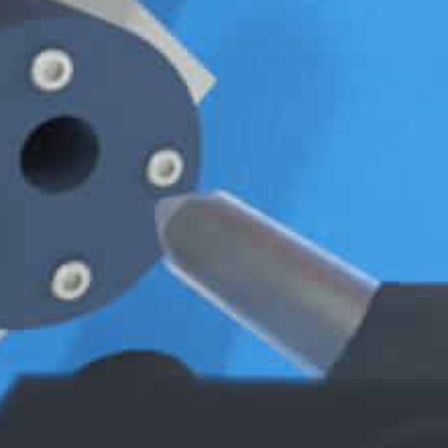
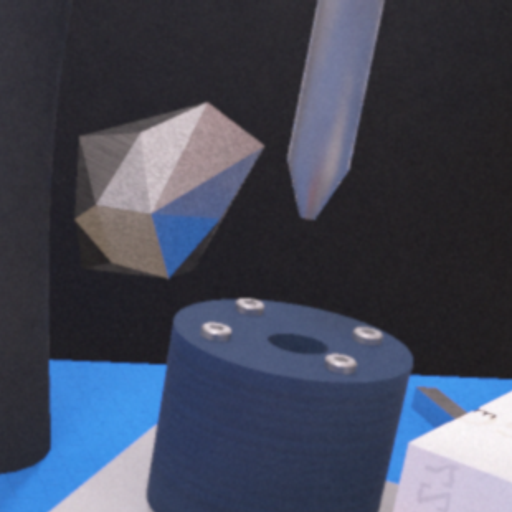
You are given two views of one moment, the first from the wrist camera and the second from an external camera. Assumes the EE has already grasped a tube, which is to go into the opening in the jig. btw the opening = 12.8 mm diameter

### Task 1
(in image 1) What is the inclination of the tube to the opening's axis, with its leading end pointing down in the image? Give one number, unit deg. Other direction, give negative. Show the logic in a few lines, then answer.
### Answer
Leading end at (164, 208)
30 mm back along its center line: (284, 288)
If it were straight, that would be at (286, 287)
The difference has a component of 0.1 px up in the image
At about 7.52 px/mm, that's 0.1 / 7.52 = 0.0 mm
Its back end leans asin(0.0 / 30) = 0° that way
Answer: 0
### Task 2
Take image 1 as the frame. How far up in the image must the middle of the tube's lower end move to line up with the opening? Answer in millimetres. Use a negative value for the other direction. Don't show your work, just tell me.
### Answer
0.9
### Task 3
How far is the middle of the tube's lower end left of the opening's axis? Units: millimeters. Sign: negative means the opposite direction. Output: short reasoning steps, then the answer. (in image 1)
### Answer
Leading end at (164, 208), opening at (60, 154)
Gap along the axis ≈ 27.2 mm
Pushed straight in, it lands at (80, 155)
Its miss has a component of 20.2 px right
Scale that way ≈ 6.4 px/mm
Offset = 20.2 / 6.4 = 3.2 mm
Answer: -3.2
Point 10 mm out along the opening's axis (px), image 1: (88, 173)
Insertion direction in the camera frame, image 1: [-0.68, -0.21, 0.70]
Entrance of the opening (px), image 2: (298, 343)
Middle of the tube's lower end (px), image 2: (307, 217)
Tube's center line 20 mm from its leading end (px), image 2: (327, 119)
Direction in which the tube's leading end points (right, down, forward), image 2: [-0.12, 0.92, 0.36]
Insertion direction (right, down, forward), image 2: [-0.11, 0.92, 0.36]
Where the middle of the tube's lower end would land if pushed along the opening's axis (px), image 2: (283, 342)
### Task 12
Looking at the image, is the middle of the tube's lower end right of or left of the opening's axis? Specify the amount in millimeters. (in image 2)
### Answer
3.1 mm left
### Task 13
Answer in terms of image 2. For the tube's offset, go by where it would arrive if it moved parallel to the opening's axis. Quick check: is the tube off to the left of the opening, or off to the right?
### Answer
It's off to the left.
